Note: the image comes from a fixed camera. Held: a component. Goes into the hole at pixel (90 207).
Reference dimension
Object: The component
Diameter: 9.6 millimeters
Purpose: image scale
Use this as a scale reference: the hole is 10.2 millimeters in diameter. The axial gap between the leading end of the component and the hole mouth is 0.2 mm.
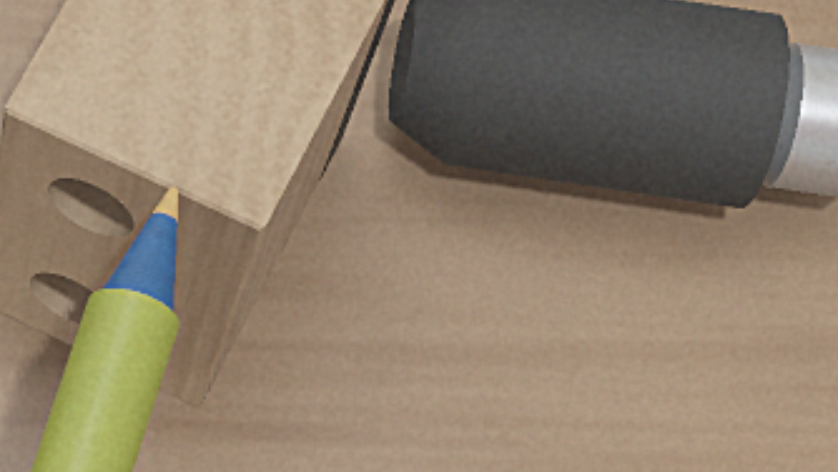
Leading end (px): (174, 189)
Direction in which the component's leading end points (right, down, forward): [0.34, -0.85, 0.39]
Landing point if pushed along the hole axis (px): (175, 187)
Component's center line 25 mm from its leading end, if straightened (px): (68, 384)
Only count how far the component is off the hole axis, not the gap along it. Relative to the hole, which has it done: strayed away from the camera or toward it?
toward
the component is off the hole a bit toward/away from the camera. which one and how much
toward, 13.1 mm
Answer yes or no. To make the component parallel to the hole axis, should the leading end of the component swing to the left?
No
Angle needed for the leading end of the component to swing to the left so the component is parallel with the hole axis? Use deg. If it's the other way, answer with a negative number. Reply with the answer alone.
-9
